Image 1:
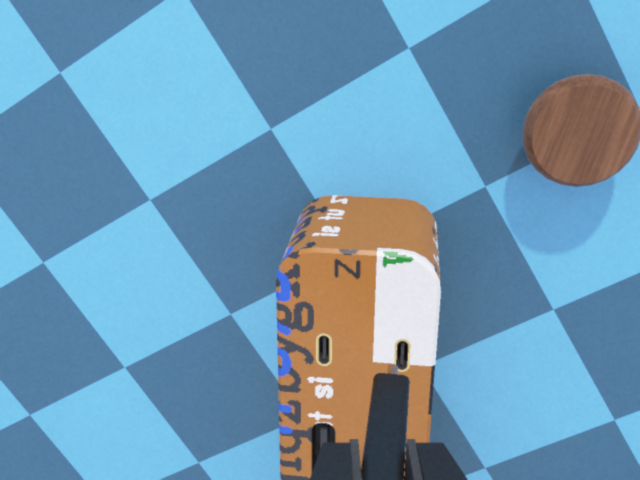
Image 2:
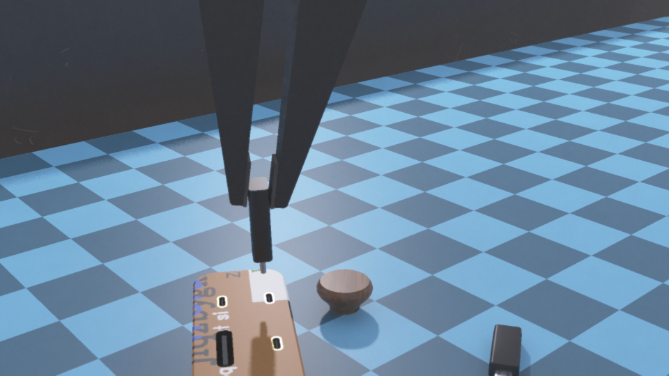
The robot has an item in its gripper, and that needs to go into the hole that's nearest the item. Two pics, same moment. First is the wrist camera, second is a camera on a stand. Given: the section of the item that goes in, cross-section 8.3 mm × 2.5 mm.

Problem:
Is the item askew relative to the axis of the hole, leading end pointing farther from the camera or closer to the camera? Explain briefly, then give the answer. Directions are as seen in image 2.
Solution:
Leading end at x=263, y=269
30 mm back along its center line: x=259, y=207
If it were straight, that would be at x=260, y=205
The difference has a component of 1.6 px closer to the camera
At about 0.92 px/mm, that's 1.6 / 0.92 = 1.7 mm
Its tail end leans asin(1.7 / 30) = 3° that way, so its leading end points farther from the camera
Answer: farther

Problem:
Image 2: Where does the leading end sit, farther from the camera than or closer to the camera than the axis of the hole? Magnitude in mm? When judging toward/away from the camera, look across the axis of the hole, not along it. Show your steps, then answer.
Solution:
Image 2: leading end at x=263, y=269, hole at x=269, y=298
Image 1: leading end at x=392, y=377, hole at x=402, y=355
Let g be the gap along the axis, d the offset away from image 2's camera, and s the offset to the right in image 2
s ≈ -2.3 mm
In image 2 it looks 12.5 mm out along the axis: 0.87 g + 0.49 d = 12.5
In image 1 it looks 5.3 mm out along the axis: 0.53 g - 0.84 d + 0.07 s = 5.3
Solving: g = 13.3 mm, d = 1.9 mm
Answer: 1.9 mm farther

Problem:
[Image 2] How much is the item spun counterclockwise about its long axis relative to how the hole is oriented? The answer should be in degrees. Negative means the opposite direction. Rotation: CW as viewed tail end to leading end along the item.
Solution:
0

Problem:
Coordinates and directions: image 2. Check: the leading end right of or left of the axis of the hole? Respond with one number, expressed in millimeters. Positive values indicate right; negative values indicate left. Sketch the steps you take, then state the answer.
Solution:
Leading end at x=263, y=269, hole at x=269, y=298
Gap along the axis ≈ 13.3 mm
Pushed straight in, it lands at x=264, y=296
Its miss has a component of 5.2 px left
Scale that way ≈ 2.28 px/mm
Offset = 5.2 / 2.28 = 2.3 mm
Answer: -2.3
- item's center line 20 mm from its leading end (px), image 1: x=387, y=433
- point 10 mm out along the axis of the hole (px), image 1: x=401, y=377
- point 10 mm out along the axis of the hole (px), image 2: x=268, y=277
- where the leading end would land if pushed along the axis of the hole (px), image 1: x=394, y=348

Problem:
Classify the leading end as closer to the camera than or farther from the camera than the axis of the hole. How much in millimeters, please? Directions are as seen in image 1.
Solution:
2.0 mm closer

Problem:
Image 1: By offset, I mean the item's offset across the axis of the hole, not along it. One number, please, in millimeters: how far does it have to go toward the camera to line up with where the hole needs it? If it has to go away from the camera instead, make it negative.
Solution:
-2.0 mm
